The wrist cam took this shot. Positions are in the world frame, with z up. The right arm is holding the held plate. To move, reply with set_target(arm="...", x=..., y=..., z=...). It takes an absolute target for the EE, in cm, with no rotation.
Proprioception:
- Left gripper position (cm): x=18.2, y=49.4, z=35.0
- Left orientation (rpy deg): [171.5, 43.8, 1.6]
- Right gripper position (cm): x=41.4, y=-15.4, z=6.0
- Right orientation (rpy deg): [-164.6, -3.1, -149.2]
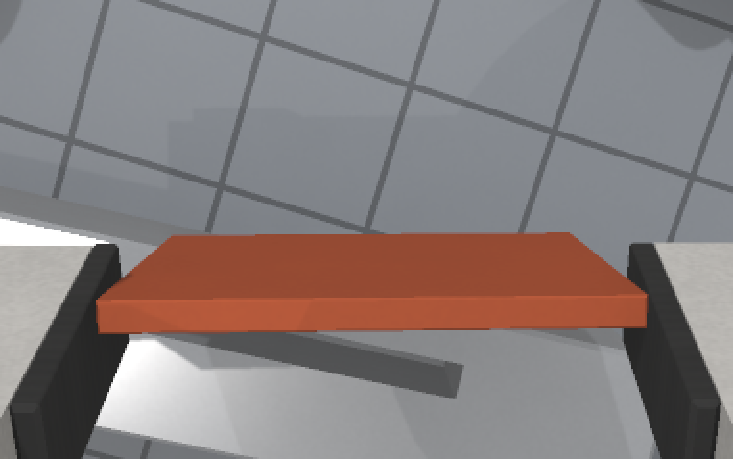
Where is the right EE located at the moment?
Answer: x=41.4, y=-15.4, z=6.0
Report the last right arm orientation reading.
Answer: [-164.6, -3.1, -149.2]
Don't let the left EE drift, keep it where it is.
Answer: set_target(arm="left", x=18.2, y=49.4, z=35.0)
